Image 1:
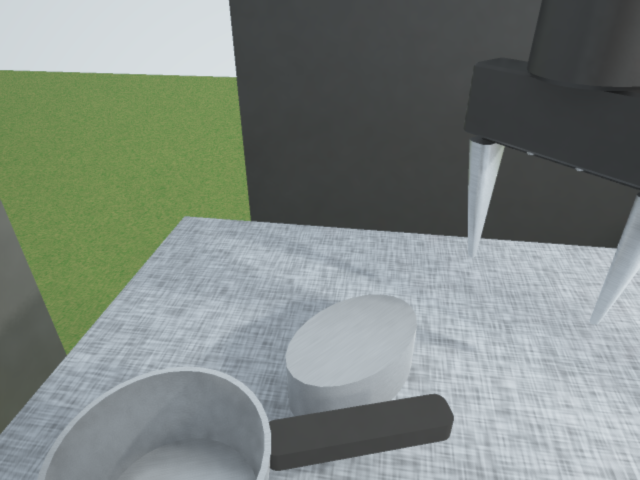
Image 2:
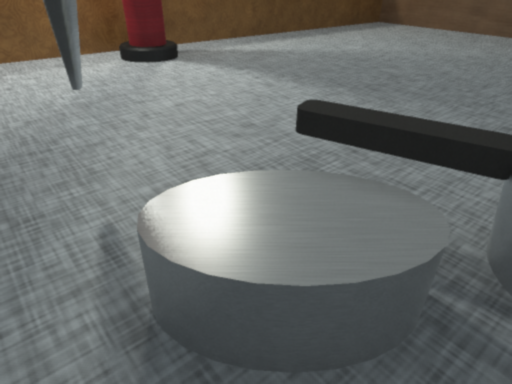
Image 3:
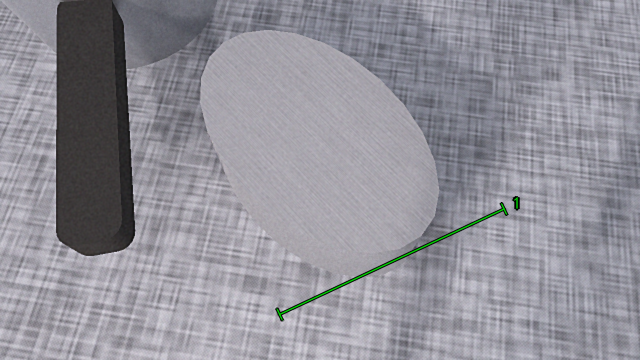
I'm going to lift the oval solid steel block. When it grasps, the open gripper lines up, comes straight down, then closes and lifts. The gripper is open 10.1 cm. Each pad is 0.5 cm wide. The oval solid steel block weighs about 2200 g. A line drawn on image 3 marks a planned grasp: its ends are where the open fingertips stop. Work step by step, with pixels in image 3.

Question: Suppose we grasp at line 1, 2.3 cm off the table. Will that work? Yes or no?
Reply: Open fingertips: (279, 314) and (504, 209)
Way in: clear.
The fingers overlap it by 2.0 cm from their tips.
They meet a corner or a slope.
That's too steep for friction to hold.
Answer: No
